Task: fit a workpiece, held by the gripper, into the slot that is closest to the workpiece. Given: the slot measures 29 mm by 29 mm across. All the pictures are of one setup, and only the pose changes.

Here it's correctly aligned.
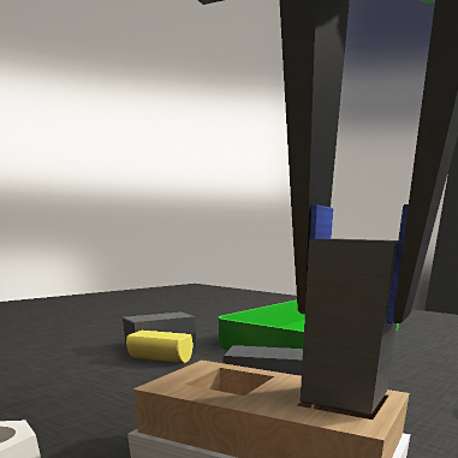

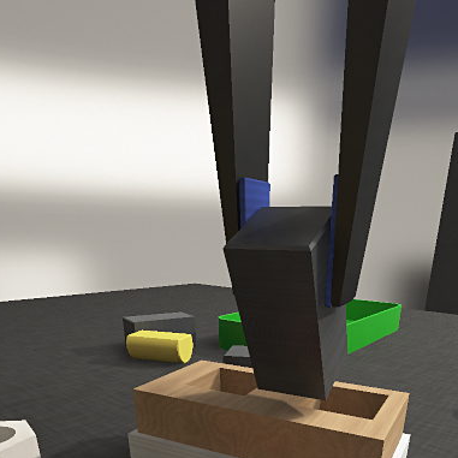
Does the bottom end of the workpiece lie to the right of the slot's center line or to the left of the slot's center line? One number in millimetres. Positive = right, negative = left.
-16.6

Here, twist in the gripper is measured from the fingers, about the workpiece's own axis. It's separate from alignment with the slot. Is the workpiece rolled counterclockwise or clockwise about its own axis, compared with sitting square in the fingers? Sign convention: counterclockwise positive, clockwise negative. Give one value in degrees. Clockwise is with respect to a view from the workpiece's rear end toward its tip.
0

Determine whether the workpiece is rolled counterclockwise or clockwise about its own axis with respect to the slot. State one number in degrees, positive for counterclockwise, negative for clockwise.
0

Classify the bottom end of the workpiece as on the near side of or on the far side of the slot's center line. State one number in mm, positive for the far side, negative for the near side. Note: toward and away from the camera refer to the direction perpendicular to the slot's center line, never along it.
0.4

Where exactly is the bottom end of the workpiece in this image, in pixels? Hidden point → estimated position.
(303, 373)

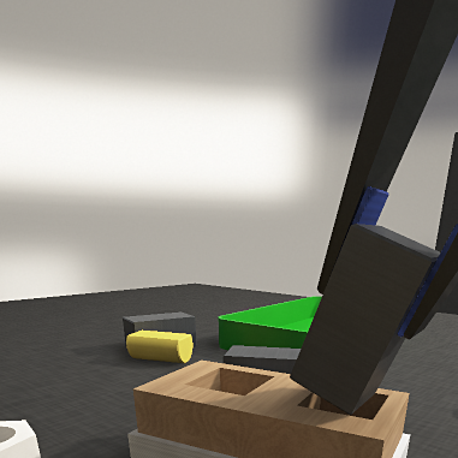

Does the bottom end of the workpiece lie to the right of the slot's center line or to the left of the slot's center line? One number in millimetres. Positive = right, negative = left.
-4.9

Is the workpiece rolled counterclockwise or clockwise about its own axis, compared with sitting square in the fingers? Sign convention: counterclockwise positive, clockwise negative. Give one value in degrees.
0

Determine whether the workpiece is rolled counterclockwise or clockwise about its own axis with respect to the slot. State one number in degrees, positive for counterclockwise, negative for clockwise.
-5

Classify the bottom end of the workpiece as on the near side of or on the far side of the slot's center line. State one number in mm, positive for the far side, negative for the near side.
1.0

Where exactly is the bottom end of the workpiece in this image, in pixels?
(333, 387)

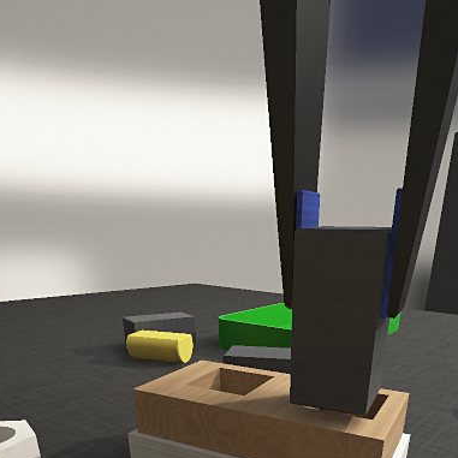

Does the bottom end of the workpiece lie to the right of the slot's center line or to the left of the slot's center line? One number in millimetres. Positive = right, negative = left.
-3.1

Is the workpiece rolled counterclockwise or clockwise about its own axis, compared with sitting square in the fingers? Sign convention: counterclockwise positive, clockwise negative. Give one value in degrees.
0

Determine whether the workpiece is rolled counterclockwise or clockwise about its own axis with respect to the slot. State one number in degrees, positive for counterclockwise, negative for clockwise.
2

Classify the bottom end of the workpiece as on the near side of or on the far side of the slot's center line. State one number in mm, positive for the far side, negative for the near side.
-9.2

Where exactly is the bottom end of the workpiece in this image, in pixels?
(336, 397)

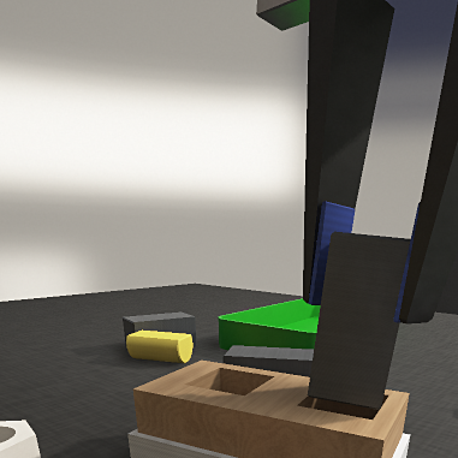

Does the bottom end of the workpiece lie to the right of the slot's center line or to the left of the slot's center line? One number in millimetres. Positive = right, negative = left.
0.7

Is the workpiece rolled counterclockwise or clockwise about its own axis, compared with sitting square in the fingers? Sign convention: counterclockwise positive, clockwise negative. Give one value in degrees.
30

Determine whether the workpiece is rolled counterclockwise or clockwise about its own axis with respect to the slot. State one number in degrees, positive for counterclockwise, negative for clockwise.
9

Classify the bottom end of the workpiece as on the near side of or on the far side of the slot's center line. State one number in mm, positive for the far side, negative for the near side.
2.1

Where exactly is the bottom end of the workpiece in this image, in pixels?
(347, 394)

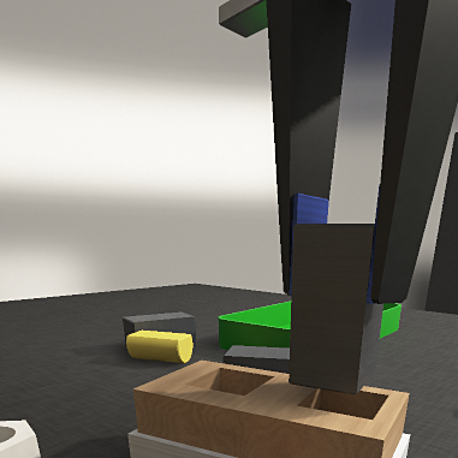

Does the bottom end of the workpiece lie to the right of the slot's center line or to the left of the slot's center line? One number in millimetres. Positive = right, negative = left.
-5.3

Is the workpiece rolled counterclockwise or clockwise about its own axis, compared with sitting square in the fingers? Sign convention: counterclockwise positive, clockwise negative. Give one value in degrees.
19

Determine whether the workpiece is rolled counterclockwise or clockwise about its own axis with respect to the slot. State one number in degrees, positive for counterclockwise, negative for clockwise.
-1

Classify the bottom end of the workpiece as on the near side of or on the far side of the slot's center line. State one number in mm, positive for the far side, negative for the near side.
6.7

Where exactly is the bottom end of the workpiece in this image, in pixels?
(333, 380)

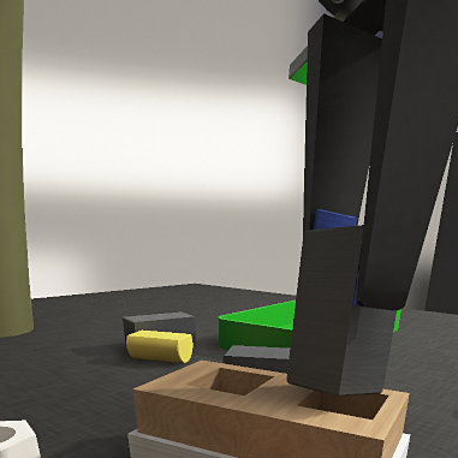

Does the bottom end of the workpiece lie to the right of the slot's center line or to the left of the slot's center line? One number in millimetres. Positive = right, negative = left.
-4.6

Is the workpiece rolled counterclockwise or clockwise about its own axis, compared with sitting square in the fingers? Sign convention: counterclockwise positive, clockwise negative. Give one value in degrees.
19

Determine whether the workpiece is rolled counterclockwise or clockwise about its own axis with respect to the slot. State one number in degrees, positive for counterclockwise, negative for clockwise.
-24

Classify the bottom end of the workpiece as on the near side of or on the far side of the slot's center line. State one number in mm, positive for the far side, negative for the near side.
3.3

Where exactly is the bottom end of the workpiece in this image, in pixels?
(333, 388)
